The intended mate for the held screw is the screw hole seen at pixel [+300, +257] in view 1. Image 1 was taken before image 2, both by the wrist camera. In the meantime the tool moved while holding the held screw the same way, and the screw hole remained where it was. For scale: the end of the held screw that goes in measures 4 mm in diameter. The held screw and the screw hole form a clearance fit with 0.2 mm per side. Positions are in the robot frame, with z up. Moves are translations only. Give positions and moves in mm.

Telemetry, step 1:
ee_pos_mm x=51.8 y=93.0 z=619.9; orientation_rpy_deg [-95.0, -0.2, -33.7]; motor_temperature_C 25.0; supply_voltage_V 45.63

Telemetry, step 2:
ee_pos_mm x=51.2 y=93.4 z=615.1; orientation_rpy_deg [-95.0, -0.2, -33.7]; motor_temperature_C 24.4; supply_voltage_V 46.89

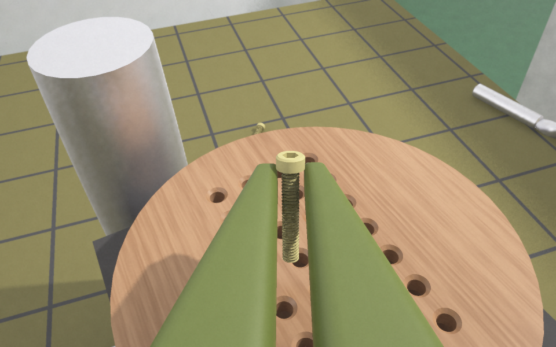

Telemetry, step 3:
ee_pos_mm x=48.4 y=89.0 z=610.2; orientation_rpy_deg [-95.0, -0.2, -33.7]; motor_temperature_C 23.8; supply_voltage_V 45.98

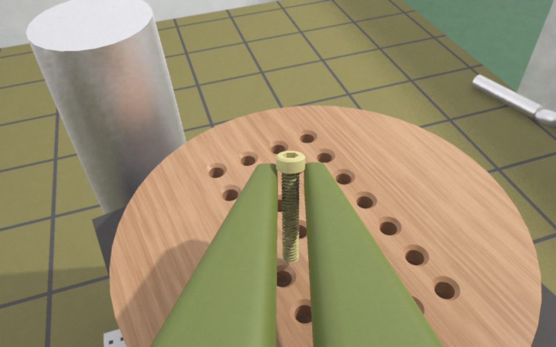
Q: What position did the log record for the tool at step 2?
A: x=51.2 y=93.4 z=615.1
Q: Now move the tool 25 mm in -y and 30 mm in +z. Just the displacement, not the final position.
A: x=0.0 y=-25.0 z=30.0
